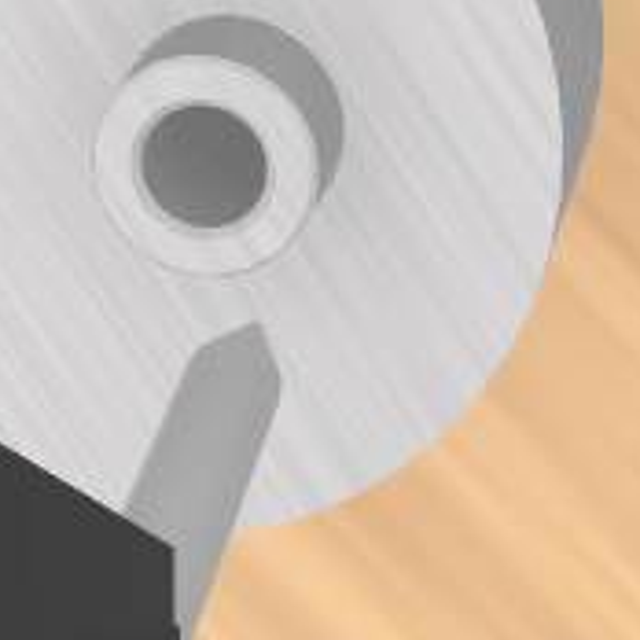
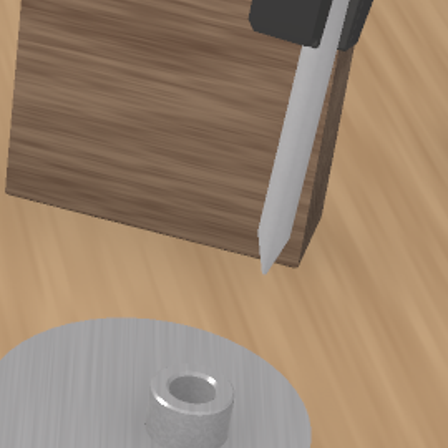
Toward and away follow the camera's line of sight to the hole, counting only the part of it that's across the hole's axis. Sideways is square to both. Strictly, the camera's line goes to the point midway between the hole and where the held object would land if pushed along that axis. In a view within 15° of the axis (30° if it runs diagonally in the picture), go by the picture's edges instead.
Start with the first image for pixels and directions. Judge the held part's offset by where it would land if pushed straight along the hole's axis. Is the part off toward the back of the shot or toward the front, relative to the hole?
Toward the front
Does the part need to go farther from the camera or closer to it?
Farther from the camera, by 5.2 mm.
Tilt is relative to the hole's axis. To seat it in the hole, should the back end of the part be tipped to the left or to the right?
left
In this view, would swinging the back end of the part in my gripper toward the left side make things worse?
No
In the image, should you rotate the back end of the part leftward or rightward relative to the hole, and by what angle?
Leftward, 3°
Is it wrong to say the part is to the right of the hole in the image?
No
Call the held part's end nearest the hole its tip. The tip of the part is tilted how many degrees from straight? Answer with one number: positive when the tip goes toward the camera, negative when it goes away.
-2°
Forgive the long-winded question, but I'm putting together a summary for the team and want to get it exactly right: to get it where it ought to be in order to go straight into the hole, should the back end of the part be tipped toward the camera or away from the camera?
Away
